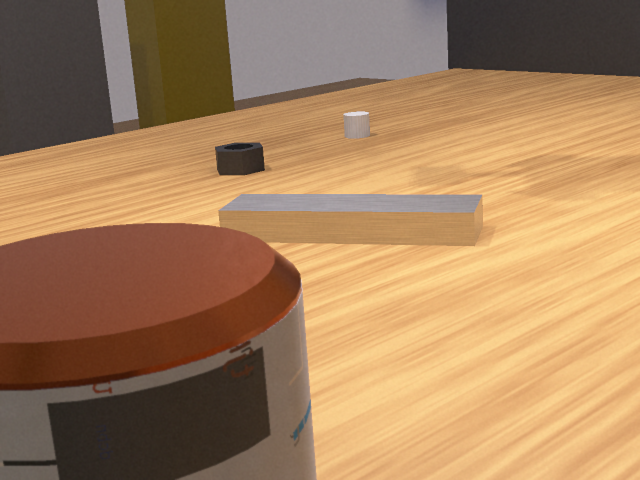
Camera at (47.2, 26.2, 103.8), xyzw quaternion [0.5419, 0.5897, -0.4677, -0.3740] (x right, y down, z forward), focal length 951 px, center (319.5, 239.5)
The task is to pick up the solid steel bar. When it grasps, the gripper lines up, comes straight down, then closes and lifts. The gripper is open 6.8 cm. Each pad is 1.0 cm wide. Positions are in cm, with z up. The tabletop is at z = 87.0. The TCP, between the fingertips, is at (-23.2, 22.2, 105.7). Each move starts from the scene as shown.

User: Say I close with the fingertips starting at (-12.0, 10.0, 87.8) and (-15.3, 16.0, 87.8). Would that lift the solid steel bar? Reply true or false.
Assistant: false

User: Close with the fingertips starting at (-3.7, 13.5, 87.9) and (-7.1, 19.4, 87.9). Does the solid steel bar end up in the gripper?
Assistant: No

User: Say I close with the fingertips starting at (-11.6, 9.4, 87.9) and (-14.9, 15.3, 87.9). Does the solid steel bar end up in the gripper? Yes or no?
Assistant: No

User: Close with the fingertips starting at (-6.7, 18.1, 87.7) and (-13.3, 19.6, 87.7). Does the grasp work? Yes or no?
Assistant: Yes
